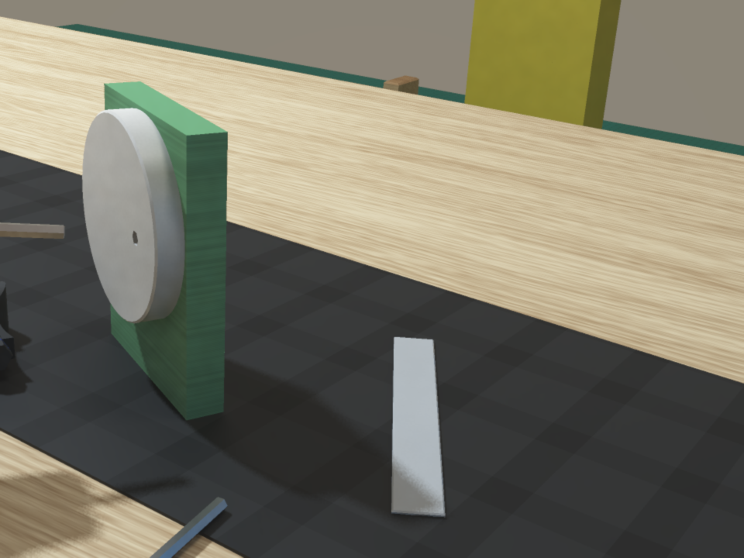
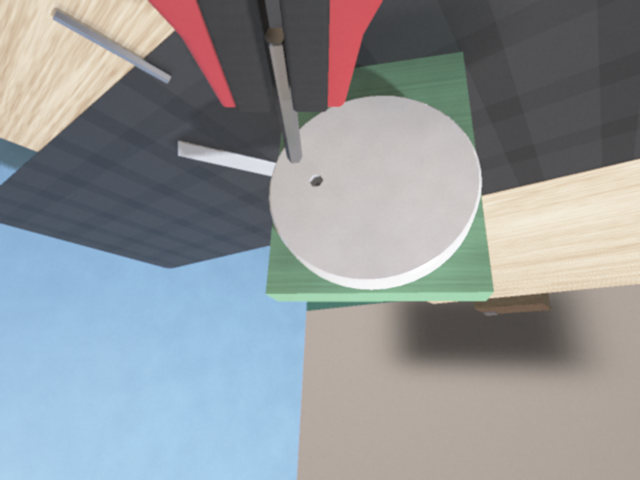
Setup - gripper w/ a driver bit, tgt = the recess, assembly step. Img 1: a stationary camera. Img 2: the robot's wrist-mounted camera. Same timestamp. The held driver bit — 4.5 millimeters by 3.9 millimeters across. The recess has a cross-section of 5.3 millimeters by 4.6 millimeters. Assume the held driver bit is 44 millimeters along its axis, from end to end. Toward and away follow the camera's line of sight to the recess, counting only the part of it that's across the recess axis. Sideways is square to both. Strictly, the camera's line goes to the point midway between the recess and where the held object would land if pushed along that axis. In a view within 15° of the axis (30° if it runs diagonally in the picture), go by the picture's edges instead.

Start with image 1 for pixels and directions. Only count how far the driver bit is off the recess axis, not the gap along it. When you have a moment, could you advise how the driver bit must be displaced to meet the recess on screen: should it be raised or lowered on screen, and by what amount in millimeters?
Lowered, 4.9 mm
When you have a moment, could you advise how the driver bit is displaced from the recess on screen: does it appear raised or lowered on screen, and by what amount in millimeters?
Raised, 4.9 mm
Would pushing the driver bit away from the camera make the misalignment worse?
No
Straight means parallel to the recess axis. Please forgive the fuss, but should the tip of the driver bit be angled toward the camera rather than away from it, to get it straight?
No
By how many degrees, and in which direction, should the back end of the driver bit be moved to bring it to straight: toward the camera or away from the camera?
10°, toward the camera
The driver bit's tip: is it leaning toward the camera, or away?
toward
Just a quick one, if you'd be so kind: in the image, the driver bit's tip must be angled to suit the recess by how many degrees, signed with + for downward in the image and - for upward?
-10°
